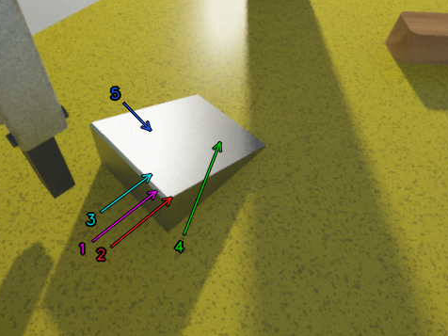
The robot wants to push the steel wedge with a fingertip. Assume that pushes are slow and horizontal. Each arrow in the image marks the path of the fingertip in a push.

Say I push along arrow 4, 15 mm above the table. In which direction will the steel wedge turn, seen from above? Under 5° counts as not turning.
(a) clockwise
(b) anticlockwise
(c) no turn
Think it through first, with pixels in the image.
The push goes from [184, 234] to [219, 142].
In the image, it goes mostly up.
The center of mass is at [170, 153]. Projected to the push's height, it's at [170, 148].
The push's line passes right of the center of mass.
Pushing up, right of the center of mass, turns it counterclockwise.
Answer: b
